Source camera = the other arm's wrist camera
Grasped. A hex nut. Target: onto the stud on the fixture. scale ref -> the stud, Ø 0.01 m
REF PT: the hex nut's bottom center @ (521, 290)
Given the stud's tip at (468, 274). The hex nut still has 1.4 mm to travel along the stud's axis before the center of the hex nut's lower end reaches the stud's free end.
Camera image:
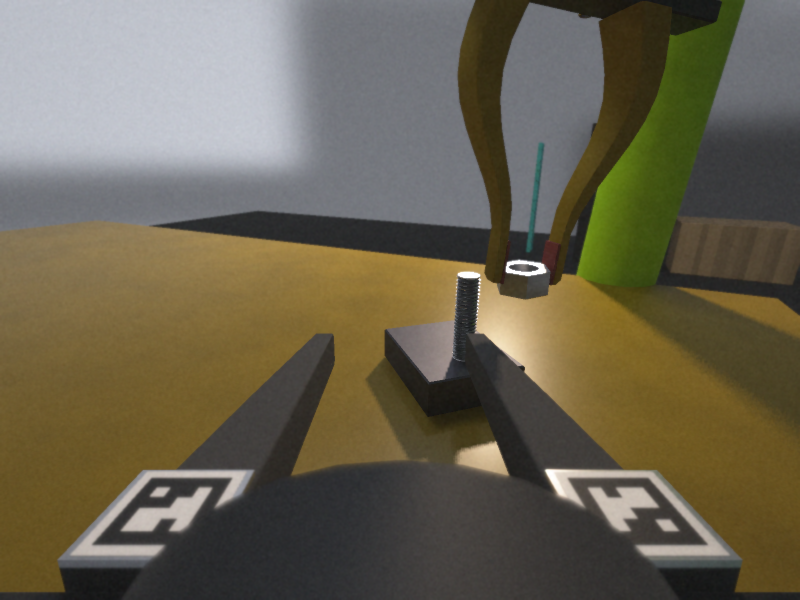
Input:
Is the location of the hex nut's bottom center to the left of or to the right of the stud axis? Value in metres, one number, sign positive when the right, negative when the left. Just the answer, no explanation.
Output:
0.0200
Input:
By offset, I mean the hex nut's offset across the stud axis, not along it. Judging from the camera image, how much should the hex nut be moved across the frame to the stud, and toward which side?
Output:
20.0 mm toward the left
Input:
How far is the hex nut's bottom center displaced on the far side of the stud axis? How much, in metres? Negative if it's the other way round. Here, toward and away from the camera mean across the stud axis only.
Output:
-0.0216
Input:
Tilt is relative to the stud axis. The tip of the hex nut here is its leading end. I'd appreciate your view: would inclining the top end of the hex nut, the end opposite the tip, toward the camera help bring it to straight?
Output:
No
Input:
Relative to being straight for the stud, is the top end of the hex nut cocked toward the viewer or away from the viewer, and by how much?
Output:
Toward the viewer, 2°
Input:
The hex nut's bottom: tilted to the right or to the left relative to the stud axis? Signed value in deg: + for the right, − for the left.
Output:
2
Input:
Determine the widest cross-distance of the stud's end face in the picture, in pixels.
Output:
23
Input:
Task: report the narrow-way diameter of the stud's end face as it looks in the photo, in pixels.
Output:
6
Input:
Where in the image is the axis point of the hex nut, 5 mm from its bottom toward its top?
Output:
(522, 277)
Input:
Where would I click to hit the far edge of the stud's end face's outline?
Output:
(469, 272)
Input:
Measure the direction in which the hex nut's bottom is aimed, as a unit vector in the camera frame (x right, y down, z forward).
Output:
[0.02, 0.94, 0.35]
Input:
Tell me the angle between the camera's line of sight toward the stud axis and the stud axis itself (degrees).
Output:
75
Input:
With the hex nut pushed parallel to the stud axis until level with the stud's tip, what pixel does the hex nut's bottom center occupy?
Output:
(521, 294)
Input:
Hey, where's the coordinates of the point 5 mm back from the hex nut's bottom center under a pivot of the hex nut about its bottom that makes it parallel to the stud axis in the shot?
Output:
(522, 277)
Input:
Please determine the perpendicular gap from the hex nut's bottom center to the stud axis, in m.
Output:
0.0295
